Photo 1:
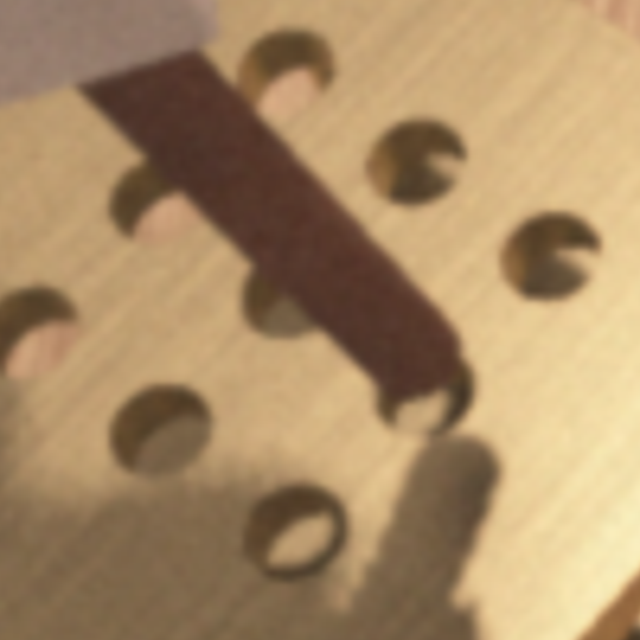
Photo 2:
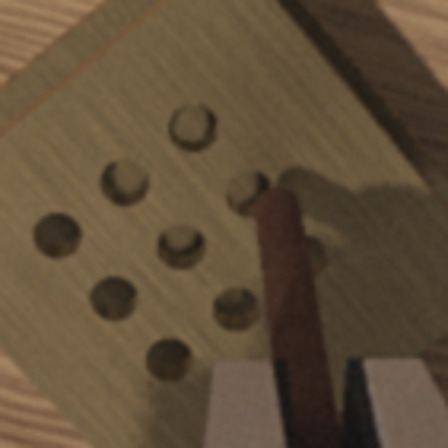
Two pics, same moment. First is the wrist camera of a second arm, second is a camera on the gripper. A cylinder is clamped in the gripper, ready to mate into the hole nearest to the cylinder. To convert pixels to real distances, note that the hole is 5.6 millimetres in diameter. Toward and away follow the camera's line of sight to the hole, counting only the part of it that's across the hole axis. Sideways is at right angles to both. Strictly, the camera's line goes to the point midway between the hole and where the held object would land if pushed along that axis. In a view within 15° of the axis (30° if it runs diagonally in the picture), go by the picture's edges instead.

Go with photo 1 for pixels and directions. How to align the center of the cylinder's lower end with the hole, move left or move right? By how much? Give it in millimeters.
0.5 mm left

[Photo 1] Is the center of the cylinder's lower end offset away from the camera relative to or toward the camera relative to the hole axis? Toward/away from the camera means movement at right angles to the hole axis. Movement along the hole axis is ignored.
Toward

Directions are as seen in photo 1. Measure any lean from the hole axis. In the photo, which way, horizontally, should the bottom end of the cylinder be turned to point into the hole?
Left

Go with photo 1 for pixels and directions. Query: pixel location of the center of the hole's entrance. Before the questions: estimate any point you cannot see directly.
(425, 391)

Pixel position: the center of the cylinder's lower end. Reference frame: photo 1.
(415, 356)

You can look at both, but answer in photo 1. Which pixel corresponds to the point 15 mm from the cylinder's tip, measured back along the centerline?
(295, 231)

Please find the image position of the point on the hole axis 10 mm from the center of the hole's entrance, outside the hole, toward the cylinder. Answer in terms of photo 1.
(376, 306)

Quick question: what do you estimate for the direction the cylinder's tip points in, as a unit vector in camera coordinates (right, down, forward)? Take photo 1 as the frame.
[0.18, 0.40, 0.90]

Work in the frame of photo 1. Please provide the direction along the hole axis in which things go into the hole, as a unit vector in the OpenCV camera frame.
[0.05, 0.45, 0.89]

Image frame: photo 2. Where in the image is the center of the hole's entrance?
(250, 194)

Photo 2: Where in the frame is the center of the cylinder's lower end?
(277, 208)

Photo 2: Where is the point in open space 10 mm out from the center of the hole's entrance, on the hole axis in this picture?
(254, 224)

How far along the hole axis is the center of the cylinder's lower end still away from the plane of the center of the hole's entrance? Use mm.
8.5 mm

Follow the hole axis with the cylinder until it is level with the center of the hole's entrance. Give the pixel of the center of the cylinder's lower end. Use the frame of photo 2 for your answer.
(272, 183)

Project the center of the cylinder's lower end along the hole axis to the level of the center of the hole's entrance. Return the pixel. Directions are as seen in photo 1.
(456, 427)

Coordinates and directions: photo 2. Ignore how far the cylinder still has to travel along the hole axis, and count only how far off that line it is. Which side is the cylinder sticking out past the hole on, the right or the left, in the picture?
right
